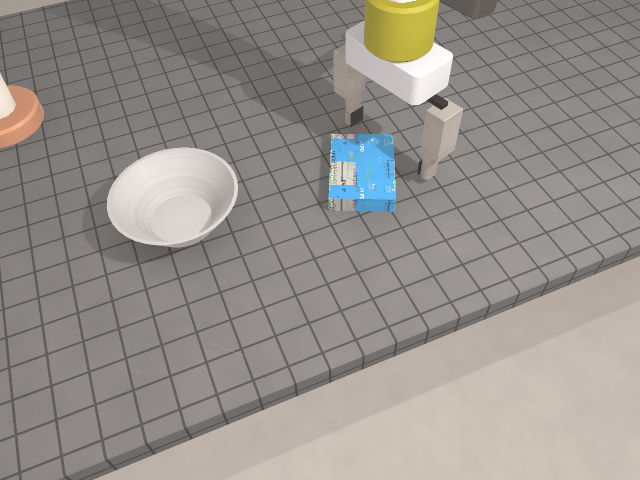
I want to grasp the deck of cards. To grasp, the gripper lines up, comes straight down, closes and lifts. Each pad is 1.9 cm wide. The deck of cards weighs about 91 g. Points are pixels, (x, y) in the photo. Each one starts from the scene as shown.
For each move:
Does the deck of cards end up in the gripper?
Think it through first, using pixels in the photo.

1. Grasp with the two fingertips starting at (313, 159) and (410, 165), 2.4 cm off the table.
Way in: clear.
Between the pads: nothing. They close 0.5 cm short of it.
Answer: No.

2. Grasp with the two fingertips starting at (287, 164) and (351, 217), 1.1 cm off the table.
Way in: clear.
The fingers overlap it by 0.8 cm from their tips.
They meet a corner or a slope.
That's too steep for friction to hold.
Answer: No.

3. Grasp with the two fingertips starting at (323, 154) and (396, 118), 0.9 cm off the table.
Way in: clear.
The fingers overlap it by 0.9 cm from their tips.
They meet a corner or a slope.
That's too steep for friction to hold.
Answer: No.
